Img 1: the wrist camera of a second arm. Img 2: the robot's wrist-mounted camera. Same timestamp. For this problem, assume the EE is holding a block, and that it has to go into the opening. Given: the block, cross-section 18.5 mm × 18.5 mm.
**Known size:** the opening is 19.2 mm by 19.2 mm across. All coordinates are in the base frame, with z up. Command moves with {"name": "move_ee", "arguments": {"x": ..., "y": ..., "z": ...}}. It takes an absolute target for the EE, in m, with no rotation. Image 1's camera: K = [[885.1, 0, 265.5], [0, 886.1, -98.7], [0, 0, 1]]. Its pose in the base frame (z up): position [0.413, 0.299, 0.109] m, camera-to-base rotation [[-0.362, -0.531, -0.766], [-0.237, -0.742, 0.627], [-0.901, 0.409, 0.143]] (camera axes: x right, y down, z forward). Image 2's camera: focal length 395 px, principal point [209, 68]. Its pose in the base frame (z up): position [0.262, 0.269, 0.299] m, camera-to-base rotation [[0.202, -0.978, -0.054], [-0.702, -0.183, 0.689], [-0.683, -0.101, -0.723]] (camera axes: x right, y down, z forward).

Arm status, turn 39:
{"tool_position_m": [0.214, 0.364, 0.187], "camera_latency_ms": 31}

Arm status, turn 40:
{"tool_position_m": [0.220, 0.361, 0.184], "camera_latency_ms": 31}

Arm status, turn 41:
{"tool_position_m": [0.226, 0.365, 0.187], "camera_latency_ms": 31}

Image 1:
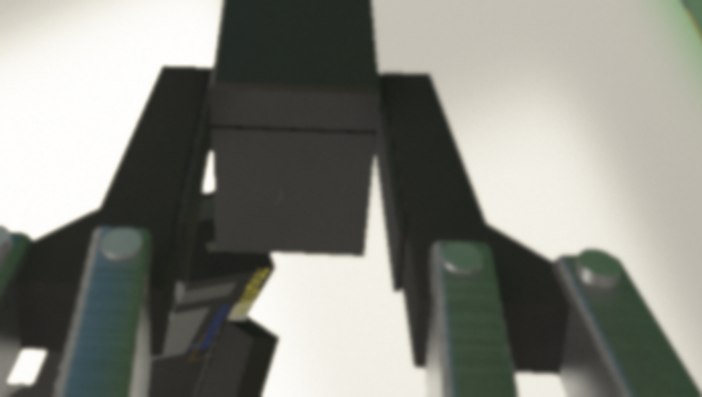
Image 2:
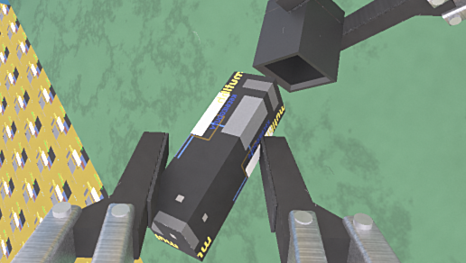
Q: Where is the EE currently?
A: [0.226, 0.365, 0.187]
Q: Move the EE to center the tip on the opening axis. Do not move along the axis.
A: {"name": "move_ee", "arguments": {"x": 0.222, "y": 0.358, "z": 0.175}}
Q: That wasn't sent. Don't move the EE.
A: {"name": "move_ee", "arguments": {"x": 0.226, "y": 0.365, "z": 0.187}}
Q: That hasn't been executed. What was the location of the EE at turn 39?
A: [0.214, 0.364, 0.187]
